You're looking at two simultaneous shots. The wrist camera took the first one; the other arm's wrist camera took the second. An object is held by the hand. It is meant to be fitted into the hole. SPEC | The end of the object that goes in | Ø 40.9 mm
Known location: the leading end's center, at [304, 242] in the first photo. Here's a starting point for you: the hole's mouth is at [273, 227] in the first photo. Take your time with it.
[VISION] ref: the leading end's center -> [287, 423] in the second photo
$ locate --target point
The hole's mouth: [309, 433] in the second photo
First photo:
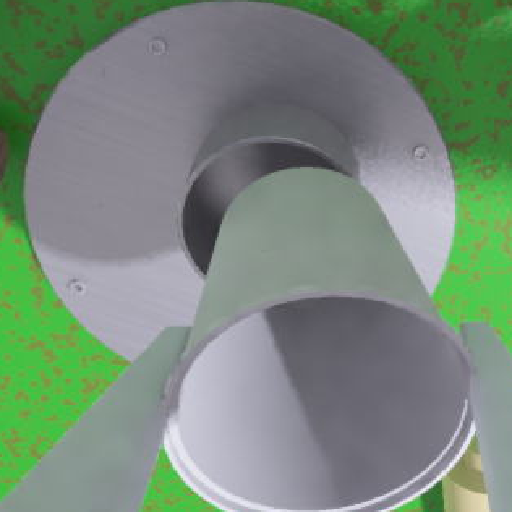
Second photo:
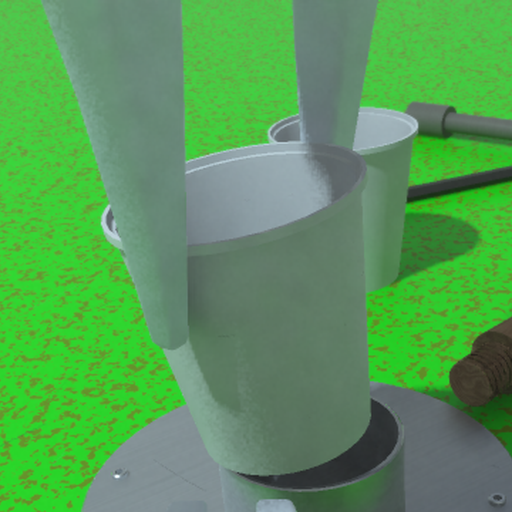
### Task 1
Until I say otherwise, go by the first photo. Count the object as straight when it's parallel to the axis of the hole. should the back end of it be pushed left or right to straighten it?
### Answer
left
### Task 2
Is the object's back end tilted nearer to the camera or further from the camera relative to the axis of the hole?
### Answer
further
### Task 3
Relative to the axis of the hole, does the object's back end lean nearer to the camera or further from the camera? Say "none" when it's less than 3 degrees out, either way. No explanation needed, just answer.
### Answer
further
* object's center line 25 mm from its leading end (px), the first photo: [311, 303]
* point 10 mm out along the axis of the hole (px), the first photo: [271, 245]
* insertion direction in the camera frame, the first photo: [-0.07, -0.43, 0.90]
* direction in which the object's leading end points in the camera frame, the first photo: [-0.14, -0.52, 0.84]
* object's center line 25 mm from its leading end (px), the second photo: [266, 334]
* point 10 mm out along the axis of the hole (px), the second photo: [307, 399]
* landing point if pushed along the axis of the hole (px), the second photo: [289, 448]
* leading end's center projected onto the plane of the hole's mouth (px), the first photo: [304, 229]
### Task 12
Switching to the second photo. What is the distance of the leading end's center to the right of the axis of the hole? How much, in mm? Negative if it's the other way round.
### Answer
-5.3
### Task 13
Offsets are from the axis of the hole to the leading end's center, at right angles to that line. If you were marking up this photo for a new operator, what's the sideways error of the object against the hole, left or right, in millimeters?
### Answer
Left, 5.3 mm
